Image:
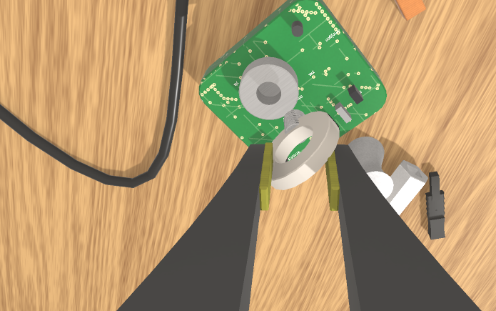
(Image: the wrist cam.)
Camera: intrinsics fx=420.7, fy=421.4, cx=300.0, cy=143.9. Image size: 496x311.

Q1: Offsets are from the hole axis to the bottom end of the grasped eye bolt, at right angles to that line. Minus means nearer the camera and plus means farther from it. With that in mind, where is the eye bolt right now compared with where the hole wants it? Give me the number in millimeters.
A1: +4.4 mm

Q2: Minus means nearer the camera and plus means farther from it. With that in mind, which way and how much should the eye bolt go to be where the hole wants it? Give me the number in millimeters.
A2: -4.4 mm

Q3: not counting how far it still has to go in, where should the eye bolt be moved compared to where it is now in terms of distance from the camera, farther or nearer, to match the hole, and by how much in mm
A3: nearer, 4.4 mm

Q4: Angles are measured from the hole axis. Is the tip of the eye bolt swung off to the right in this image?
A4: No.

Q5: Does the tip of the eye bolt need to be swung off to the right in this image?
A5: Yes.

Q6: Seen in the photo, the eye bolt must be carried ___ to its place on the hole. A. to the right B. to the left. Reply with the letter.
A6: B

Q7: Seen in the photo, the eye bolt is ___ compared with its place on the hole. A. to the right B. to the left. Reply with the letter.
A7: A

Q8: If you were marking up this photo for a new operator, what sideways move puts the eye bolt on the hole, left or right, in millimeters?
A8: Left, 9.6 mm
